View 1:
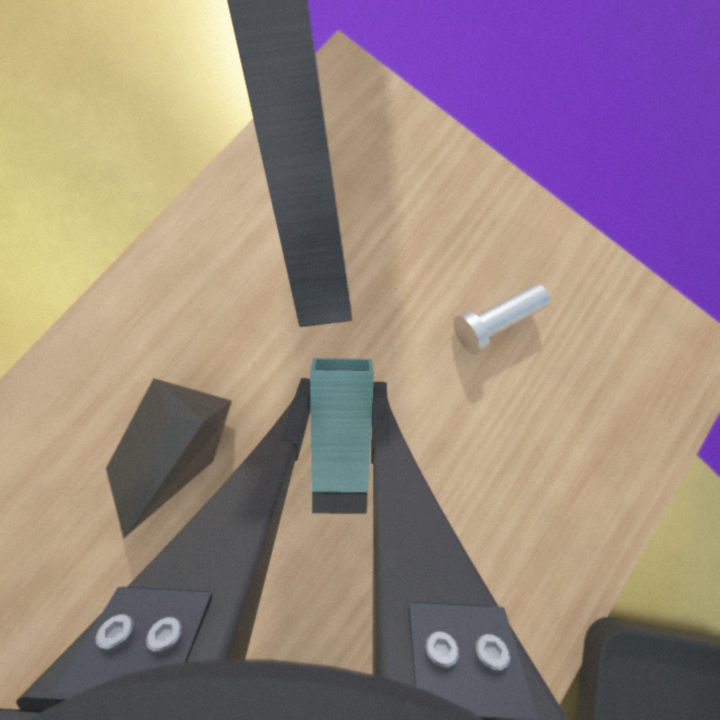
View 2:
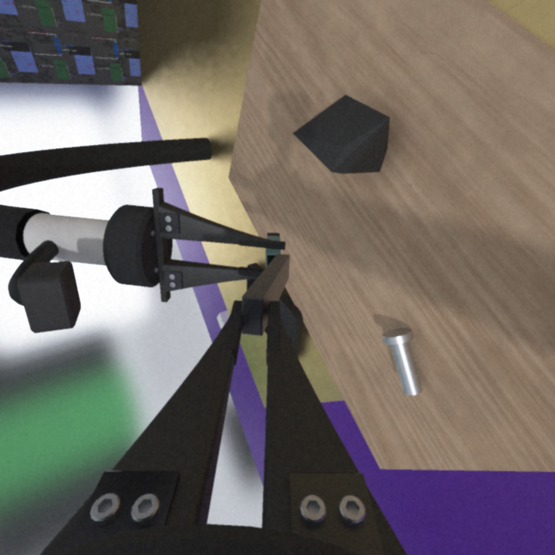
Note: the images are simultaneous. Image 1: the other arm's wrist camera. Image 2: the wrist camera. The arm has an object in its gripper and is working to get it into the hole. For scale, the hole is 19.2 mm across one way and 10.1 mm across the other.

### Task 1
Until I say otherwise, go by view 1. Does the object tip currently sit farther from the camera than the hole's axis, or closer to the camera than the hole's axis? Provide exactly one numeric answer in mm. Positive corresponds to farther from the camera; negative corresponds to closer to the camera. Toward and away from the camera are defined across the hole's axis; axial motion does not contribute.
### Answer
8.4
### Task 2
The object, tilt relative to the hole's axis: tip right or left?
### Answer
right
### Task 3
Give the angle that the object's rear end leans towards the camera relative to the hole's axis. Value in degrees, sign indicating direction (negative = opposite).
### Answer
9
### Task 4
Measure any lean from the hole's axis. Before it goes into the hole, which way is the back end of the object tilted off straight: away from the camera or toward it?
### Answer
The back end is tilted 9° toward the camera.
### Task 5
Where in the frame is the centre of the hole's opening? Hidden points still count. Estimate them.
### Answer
(342, 364)
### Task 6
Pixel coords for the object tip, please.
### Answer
(326, 319)
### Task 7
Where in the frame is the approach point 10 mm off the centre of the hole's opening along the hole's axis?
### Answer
(342, 338)
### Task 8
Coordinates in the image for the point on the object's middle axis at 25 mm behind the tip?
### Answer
(314, 251)
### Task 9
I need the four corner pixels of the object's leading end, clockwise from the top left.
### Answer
(303, 317), (350, 311), (350, 321), (301, 327)
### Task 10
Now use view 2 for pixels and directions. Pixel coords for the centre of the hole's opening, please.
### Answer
(272, 265)
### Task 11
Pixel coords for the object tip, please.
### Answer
(283, 265)
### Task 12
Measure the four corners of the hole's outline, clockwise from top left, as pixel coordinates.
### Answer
(267, 255), (279, 255), (278, 276), (266, 276)
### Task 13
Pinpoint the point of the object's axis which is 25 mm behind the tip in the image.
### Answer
(278, 273)
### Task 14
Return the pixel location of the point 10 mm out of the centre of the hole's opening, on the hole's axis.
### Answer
(272, 270)
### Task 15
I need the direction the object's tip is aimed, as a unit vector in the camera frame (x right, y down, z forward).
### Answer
[0.15, -0.26, 0.95]
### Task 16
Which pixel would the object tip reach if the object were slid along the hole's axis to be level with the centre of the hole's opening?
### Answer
(282, 259)
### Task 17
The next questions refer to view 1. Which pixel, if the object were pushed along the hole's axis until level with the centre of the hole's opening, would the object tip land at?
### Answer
(326, 356)
